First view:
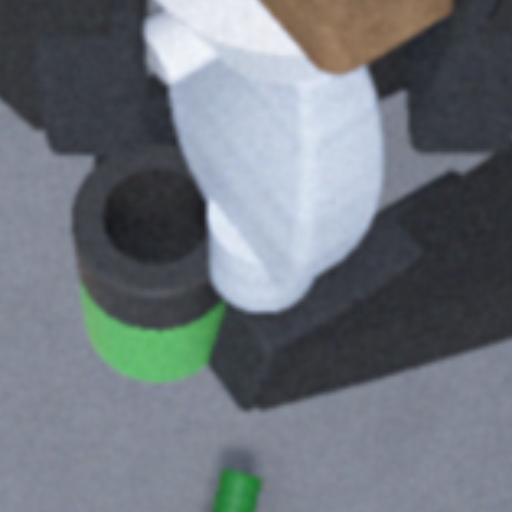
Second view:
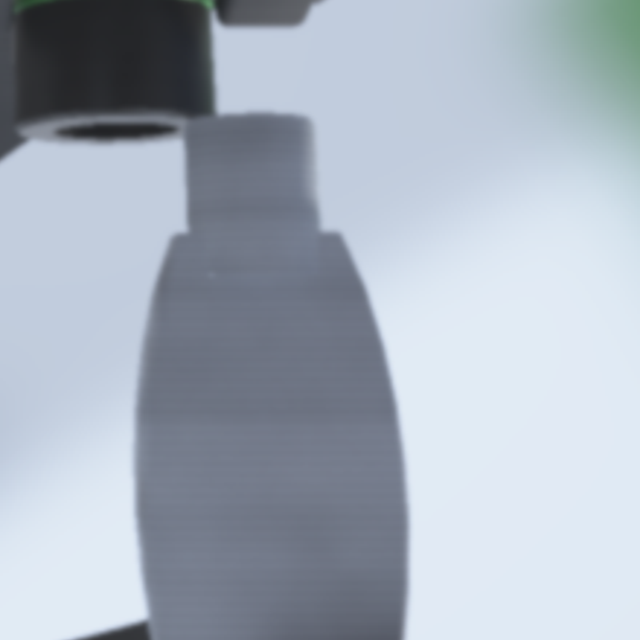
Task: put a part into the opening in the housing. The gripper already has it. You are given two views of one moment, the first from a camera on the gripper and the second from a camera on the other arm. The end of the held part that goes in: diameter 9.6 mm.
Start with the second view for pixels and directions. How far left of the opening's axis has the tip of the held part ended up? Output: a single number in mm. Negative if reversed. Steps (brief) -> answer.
Tip at (248,121), opening at (116,131)
Gap along the axis ≈ 0.2 mm
Pushed straight in, it lands at (248,118)
Its miss has a component of 132.5 px right
Scale that way ≈ 13.3 px/mm
Offset = 132.5 / 13.3 = 10.0 mm
Answer: -10.0
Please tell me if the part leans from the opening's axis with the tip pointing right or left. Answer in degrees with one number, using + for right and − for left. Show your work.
Tip at (248,121)
30 mm back along its center line: (270,556)
If it were straight, that would be at (275,556)
The difference has a component of 4.8 px left
At about 14.81 px/mm, that's 4.8 / 14.81 = 0.3 mm
Its tail end leans asin(0.3 / 30) = 1° that way, so its tip points right
Answer: 1
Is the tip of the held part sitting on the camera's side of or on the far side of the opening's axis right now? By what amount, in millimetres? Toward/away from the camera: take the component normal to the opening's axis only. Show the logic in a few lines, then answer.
The second view: tip at (248,121), opening at (116,131)
The first view: tip at (261,264), opening at (155,215)
Let g be the gap along the axis, d the offset away from the second view's camera, and s the offset to the right in the second view
s ≈ 10.0 mm
In the second view it looks -0.4 mm out along the axis: 0.99 g + 0.15 d - 0.01 s = -0.4
In the first view it looks 9.4 mm across the axis (right is positive): -0.78 d + 0.63 s = 9.4
Solving: g = 0.3 mm, d = -4.0 mm
Answer: 4.0 mm to the camera's side
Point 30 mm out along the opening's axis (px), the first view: (151,50)
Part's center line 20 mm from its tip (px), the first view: (269,165)
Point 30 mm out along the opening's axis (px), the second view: (131,545)
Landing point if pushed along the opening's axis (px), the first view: (261,265)
